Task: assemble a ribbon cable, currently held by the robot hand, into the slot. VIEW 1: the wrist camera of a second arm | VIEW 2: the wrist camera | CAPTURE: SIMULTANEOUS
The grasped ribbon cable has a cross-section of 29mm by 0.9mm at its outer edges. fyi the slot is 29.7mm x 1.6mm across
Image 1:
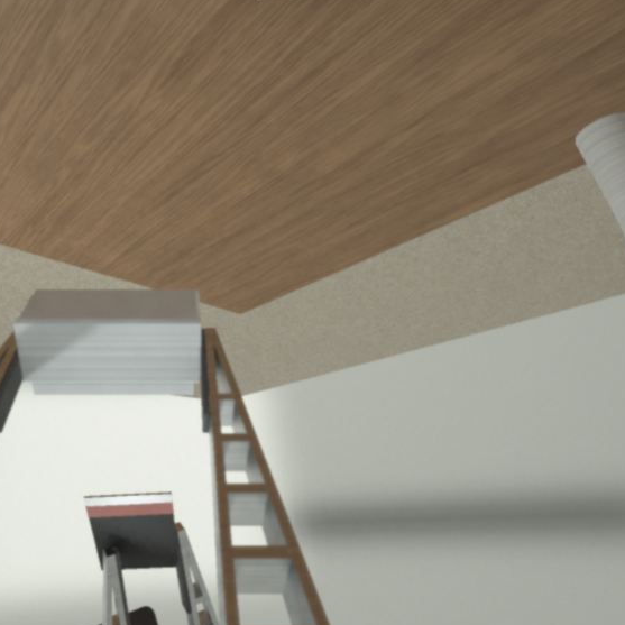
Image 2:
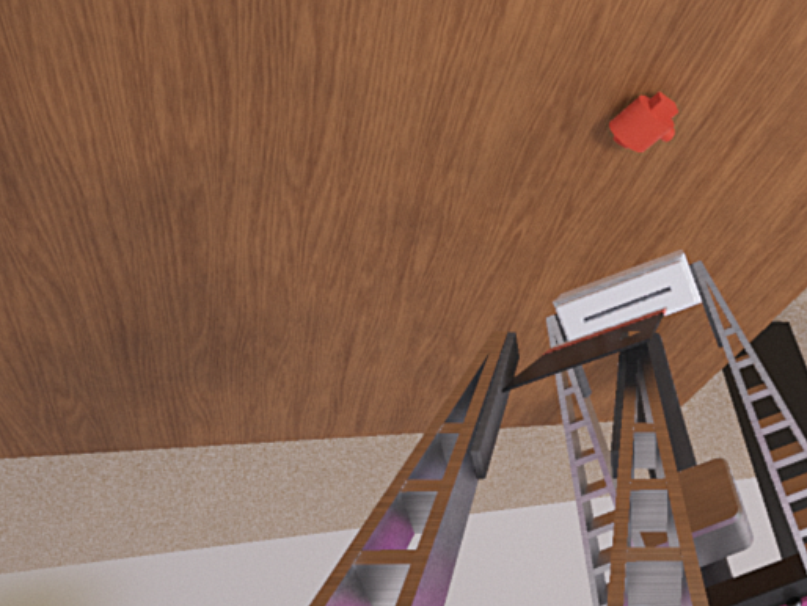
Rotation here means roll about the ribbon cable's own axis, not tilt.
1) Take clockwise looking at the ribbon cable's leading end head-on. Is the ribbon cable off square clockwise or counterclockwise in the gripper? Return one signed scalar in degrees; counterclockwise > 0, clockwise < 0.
-20.4

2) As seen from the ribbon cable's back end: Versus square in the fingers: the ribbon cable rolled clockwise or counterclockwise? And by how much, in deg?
Counterclockwise, 20.4 degrees

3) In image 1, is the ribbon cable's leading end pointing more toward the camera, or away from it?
Toward
